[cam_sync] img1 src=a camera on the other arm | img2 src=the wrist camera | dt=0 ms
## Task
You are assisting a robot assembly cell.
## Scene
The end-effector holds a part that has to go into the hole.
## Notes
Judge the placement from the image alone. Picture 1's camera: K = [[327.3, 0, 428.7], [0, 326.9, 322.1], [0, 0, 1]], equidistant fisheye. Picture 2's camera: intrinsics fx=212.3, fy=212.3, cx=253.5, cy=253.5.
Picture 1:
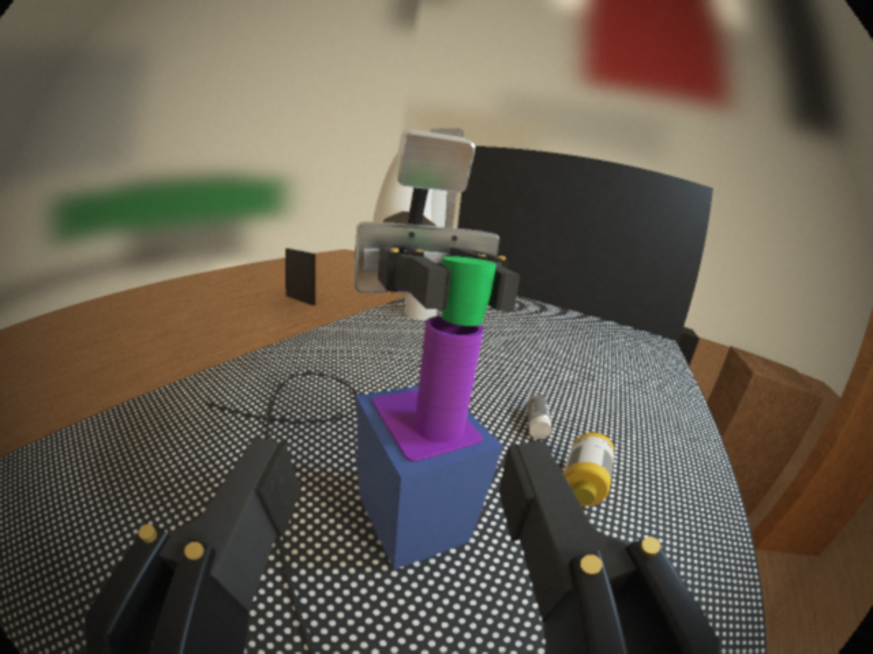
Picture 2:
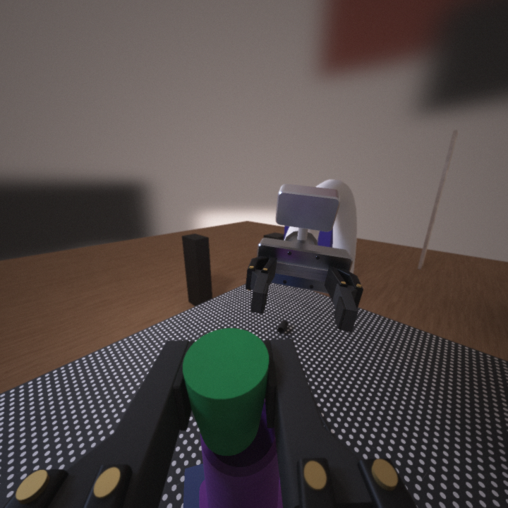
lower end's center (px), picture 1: (462, 319)
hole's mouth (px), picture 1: (454, 325)
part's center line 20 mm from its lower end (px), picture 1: (466, 284)
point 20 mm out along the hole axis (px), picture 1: (459, 291)
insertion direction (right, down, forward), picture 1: [-0.10, 0.93, 0.35]
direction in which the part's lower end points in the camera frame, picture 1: [-0.09, 0.95, 0.30]
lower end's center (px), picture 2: (230, 419)
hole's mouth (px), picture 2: (241, 424)
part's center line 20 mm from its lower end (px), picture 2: (228, 384)
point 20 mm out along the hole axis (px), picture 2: (240, 387)
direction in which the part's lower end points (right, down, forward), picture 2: [0.00, 0.93, 0.36]
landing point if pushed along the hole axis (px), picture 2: (230, 426)
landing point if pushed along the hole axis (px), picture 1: (461, 324)
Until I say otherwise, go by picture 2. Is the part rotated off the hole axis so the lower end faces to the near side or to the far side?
far side
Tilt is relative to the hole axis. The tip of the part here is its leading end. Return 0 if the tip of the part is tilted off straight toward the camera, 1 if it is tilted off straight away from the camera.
1
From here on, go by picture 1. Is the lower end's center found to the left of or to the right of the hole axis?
right
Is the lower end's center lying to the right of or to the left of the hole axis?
right
